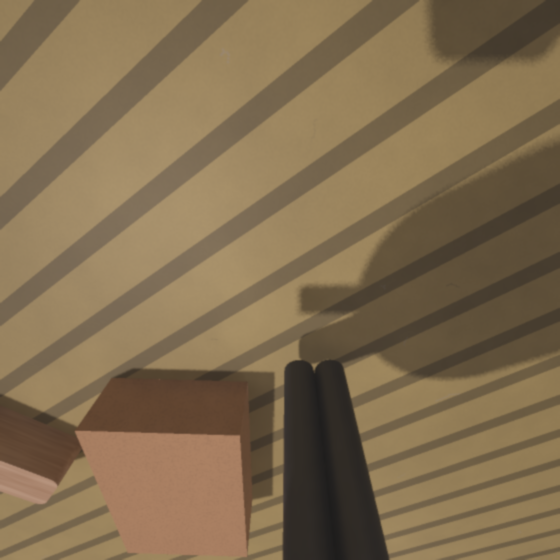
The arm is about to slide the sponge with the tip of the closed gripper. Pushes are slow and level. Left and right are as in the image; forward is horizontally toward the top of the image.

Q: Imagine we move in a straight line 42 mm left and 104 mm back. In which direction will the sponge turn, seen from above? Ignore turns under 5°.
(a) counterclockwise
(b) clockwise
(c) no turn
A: b

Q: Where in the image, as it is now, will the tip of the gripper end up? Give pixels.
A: [227, 513]
